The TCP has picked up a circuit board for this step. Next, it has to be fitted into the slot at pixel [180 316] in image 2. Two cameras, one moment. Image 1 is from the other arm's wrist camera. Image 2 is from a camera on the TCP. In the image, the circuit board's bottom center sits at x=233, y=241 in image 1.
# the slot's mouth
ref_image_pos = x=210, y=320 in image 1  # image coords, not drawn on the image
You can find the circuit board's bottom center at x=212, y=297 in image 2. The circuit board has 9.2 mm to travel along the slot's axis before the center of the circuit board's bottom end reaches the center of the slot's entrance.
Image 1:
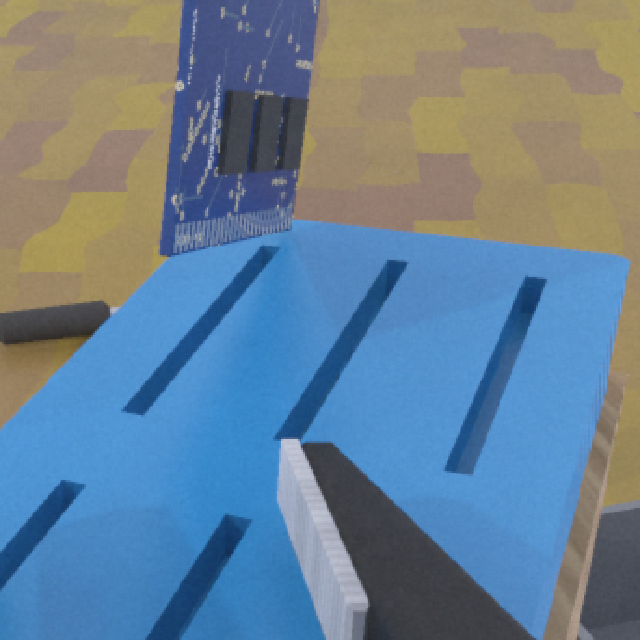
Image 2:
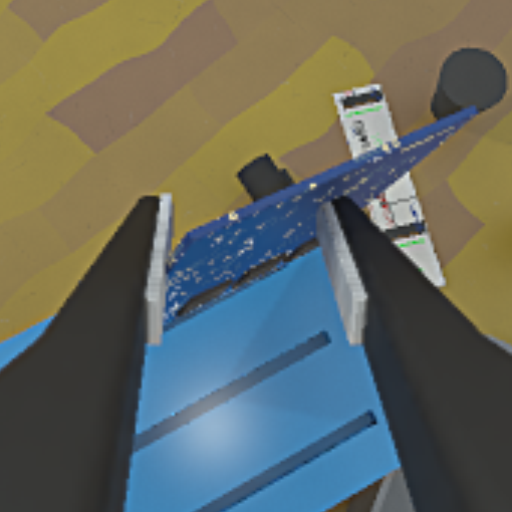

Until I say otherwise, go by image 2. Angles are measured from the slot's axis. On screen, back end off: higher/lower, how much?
Higher, 8°

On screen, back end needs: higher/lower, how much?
Lower, 8°

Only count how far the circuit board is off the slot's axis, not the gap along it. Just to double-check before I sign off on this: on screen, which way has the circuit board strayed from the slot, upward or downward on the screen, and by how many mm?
Upward, 3 mm

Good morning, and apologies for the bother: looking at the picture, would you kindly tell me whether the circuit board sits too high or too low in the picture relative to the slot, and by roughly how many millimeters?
Too high, by 3 mm

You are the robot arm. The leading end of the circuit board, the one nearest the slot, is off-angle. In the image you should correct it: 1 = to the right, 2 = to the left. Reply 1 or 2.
1

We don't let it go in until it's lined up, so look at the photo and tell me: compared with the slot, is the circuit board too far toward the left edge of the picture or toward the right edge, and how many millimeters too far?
Toward the right edge, 7 mm

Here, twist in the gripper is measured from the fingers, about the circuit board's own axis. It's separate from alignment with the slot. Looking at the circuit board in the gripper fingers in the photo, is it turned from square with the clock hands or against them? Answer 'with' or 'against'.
against

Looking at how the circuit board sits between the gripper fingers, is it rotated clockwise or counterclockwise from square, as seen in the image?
Counterclockwise
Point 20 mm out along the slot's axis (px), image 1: x=208, y=188
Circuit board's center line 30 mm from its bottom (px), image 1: x=258, y=25
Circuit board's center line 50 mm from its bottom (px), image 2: x=298, y=214
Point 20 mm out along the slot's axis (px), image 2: x=178, y=304
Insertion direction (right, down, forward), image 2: [-0.01, 0.26, 0.97]
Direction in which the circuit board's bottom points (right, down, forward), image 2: [-0.29, 0.38, 0.88]
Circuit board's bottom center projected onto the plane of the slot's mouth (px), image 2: x=212, y=302
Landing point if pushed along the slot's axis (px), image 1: x=233, y=298

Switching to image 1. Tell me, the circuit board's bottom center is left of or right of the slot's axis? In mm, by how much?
Right, 4 mm

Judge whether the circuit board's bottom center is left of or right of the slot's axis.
Right

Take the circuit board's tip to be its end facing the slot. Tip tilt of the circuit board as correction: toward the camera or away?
As correction, the tip should be tilted 17° away from the camera.

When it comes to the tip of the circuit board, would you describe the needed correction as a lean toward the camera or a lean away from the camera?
Away
